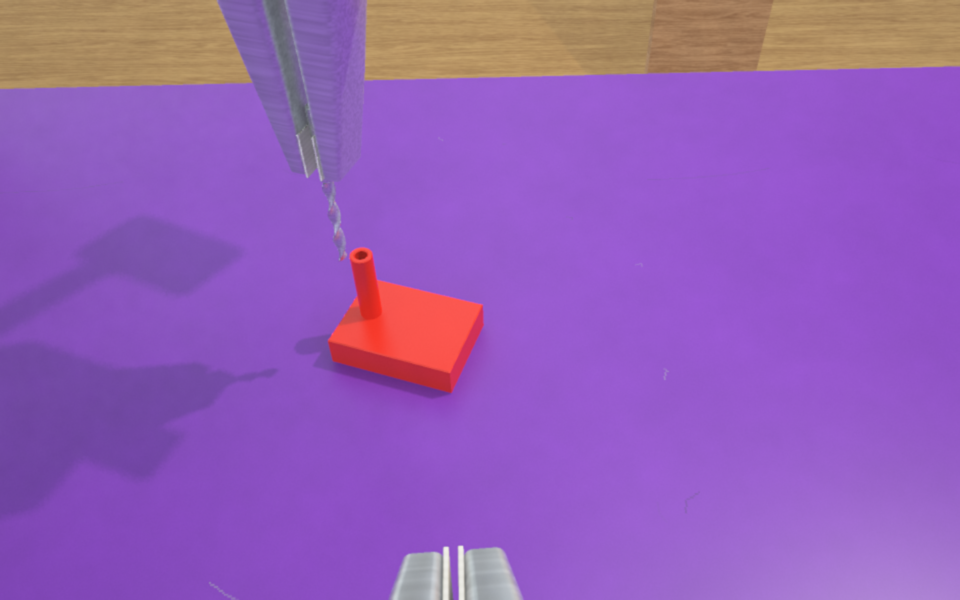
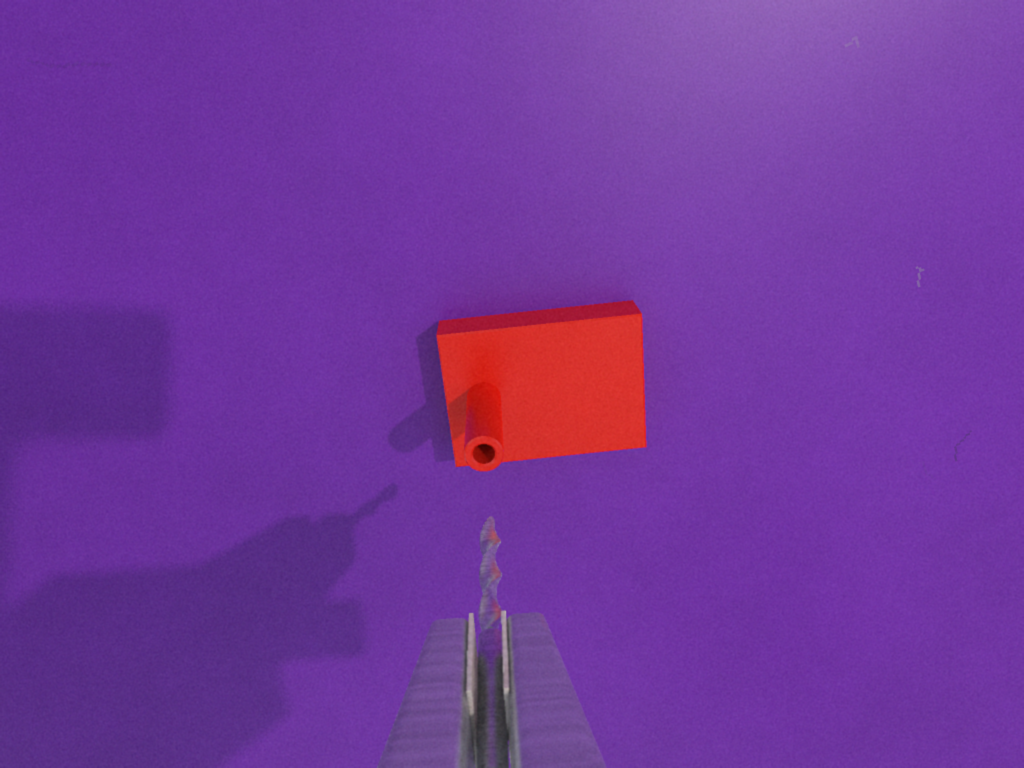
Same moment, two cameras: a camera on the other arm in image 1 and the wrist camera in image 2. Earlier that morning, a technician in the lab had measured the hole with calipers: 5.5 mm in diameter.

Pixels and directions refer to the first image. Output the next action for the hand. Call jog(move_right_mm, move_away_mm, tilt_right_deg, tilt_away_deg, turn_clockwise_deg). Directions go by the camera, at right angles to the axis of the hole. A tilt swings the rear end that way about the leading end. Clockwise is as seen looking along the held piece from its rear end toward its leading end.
jog(7.4, 11.2, 0, 0, 0)

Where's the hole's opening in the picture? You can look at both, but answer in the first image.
(360, 254)

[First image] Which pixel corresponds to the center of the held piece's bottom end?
(342, 257)

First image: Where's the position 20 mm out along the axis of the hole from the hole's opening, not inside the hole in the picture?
(354, 217)

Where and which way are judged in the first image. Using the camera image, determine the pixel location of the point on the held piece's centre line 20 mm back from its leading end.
(334, 218)

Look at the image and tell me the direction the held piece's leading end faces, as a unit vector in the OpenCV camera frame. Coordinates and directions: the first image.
[0.03, 0.70, 0.71]

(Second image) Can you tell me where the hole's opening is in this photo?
(483, 454)

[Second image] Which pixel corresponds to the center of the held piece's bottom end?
(490, 525)

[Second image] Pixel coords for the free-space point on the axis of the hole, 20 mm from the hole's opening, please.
(483, 498)

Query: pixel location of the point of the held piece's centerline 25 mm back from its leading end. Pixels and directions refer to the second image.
(490, 593)

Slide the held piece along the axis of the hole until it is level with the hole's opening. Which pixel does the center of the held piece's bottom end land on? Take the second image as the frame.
(489, 502)

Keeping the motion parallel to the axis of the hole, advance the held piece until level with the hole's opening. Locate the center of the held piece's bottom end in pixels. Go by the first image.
(346, 275)

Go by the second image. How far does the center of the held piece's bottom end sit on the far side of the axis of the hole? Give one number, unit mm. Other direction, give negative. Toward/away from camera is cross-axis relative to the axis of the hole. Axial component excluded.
+13.3

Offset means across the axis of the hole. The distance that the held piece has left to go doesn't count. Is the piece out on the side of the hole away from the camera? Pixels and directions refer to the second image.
Yes

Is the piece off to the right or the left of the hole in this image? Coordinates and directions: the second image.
The right
